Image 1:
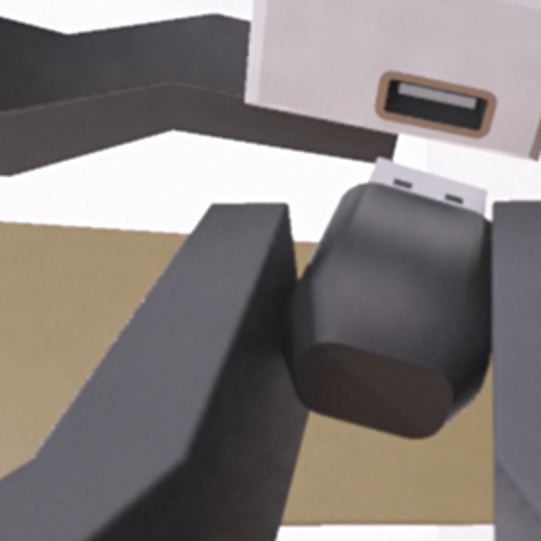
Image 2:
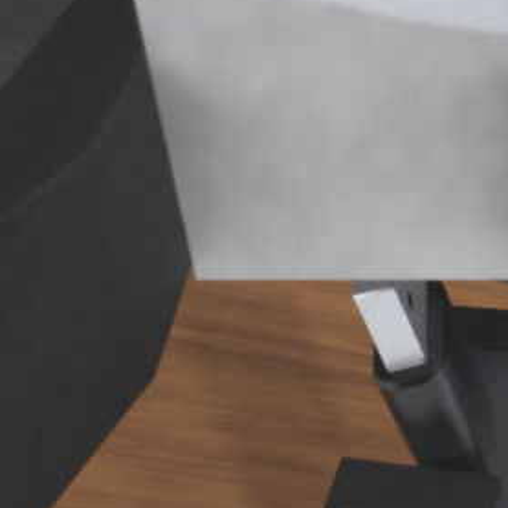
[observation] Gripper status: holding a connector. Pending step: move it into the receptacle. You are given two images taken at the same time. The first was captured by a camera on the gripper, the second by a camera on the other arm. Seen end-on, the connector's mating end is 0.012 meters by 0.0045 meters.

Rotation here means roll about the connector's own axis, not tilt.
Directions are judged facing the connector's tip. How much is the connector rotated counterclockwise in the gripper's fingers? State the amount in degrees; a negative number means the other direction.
17
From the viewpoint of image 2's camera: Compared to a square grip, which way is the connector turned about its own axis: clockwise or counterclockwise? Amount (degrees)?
17 degrees counterclockwise
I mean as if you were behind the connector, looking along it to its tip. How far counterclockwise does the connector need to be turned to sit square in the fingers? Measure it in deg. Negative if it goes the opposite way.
17
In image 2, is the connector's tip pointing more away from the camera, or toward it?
Toward
